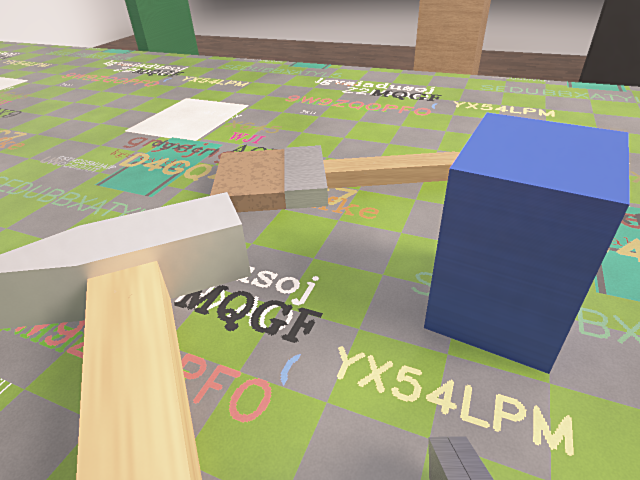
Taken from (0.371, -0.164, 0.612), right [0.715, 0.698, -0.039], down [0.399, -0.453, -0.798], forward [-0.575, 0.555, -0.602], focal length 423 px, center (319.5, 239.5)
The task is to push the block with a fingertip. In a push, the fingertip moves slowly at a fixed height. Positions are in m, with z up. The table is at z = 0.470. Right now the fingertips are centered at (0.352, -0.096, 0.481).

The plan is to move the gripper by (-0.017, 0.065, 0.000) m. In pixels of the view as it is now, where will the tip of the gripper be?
(494, 311)

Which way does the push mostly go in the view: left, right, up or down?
up

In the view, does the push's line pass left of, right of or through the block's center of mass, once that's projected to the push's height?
Through it

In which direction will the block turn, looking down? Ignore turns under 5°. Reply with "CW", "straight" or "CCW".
straight

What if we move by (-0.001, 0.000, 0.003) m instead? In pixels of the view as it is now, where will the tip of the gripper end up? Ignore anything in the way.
(445, 448)

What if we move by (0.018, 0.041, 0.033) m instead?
(595, 337)

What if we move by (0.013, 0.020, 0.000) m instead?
(519, 437)

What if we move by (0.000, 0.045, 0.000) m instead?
(513, 364)
